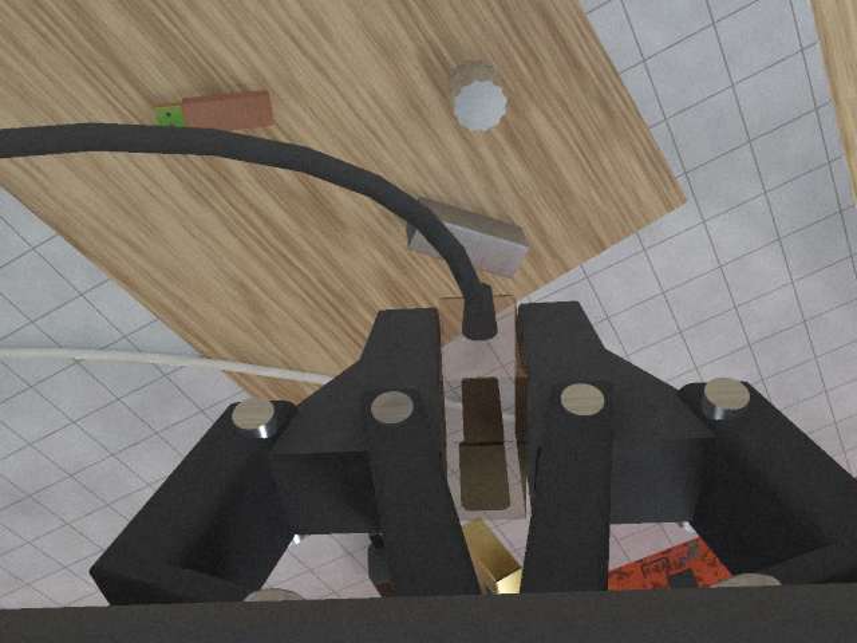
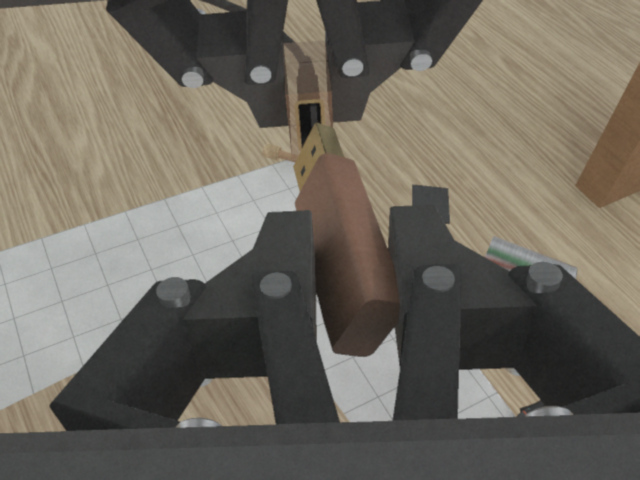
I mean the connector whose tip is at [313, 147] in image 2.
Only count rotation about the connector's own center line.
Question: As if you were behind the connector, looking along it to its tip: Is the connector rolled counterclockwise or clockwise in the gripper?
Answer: Clockwise
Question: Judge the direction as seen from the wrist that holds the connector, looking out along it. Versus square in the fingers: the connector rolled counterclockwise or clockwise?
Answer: Clockwise
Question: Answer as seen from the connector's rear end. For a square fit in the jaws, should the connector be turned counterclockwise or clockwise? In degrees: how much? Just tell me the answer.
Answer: Counterclockwise, 28°
